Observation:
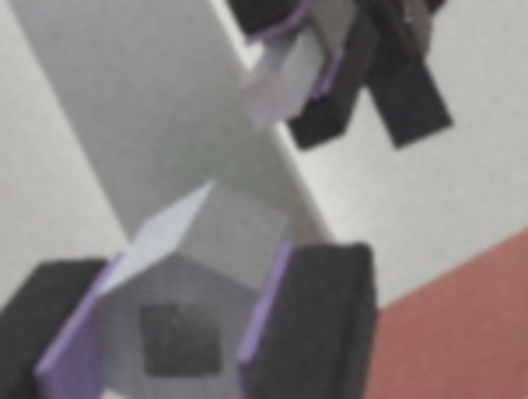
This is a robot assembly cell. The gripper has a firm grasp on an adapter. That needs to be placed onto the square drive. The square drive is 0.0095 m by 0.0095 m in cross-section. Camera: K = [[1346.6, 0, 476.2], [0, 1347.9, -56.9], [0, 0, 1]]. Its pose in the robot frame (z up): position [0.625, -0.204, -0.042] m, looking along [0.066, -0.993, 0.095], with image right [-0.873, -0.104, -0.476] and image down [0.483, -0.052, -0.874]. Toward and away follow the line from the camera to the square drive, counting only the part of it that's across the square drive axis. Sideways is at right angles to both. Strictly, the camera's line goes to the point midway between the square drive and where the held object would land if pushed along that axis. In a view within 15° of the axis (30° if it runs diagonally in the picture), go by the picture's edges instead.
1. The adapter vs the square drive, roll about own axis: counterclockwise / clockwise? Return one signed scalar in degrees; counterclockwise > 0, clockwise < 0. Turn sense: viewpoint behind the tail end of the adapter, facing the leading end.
-22.0

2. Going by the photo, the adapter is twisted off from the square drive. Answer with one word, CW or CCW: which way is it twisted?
CW

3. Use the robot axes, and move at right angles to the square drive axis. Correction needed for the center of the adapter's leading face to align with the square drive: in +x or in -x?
+x

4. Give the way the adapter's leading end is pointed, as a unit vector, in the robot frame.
[-0.02, -0.97, 0.24]

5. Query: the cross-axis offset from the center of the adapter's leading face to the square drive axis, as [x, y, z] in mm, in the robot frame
[2.3, 1.0, 4.4]

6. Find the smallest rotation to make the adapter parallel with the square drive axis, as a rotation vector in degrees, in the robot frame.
[0, 0, 0]
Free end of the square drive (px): (268, 101)
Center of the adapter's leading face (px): (221, 257)
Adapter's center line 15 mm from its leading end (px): (199, 302)
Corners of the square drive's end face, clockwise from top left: (236, 89), (280, 69), (301, 113), (257, 132)
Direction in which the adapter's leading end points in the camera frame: [0.01, -0.17, 0.99]
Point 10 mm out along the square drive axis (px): (260, 116)
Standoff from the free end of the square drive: 0.0695 m
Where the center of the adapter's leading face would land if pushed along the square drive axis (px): (291, 115)
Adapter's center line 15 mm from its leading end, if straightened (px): (199, 302)
